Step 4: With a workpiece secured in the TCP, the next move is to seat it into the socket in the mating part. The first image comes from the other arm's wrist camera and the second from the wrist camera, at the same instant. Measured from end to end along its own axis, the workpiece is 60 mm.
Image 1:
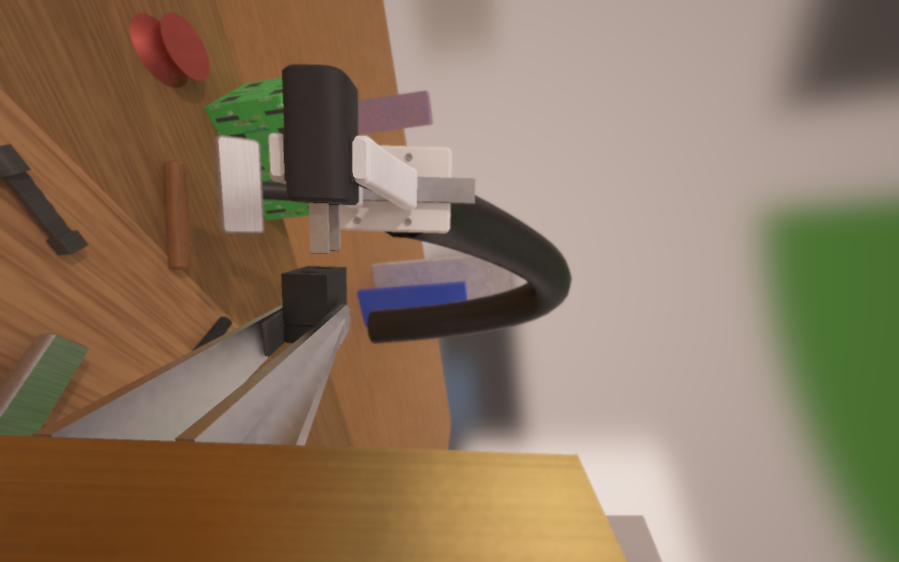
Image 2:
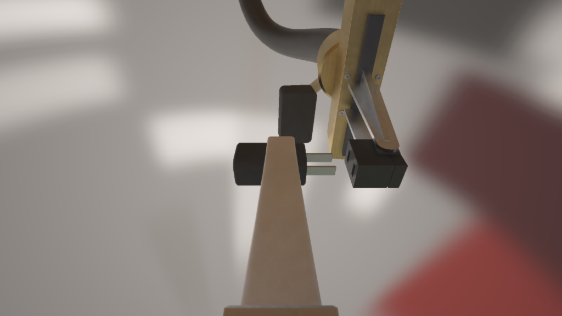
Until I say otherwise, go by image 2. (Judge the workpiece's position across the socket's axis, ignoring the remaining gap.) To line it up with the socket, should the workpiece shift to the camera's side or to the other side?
the camera's side

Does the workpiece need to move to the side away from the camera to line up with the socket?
No

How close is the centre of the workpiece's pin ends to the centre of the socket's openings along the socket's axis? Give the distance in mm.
7.8 mm

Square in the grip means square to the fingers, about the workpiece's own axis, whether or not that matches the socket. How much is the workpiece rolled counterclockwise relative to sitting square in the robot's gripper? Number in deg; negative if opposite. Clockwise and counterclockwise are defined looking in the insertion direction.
0

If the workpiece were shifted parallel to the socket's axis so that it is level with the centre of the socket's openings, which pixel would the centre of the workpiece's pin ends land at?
[346, 163]

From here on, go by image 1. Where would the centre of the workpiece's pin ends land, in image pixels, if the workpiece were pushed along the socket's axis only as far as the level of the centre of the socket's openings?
[326, 273]

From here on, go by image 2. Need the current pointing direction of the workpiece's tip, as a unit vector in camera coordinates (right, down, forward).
[1.00, 0.00, 0.00]

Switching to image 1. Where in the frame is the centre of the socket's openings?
[316, 270]

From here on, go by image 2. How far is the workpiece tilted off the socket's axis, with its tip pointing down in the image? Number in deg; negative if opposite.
0

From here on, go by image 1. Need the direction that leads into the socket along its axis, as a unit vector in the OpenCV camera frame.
[-0.03, 0.99, 0.16]

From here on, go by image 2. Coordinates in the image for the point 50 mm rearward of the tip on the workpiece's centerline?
[253, 163]

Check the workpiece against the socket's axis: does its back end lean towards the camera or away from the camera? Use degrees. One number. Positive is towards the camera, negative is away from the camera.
0

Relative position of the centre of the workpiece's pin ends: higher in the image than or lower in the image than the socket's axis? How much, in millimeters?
lower, 0.5 mm

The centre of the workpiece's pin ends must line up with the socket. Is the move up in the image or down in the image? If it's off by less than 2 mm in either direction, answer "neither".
neither

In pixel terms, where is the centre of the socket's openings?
[350, 163]

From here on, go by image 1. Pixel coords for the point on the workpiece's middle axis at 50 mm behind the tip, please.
[322, 110]

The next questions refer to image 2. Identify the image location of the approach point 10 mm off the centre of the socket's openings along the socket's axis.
[333, 163]

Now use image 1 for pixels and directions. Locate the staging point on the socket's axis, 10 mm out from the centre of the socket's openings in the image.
[315, 244]

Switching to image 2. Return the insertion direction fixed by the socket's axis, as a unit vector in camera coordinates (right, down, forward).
[1.00, 0.00, 0.00]

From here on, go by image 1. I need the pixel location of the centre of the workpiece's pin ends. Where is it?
[326, 252]

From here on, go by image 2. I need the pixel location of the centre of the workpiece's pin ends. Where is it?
[333, 163]
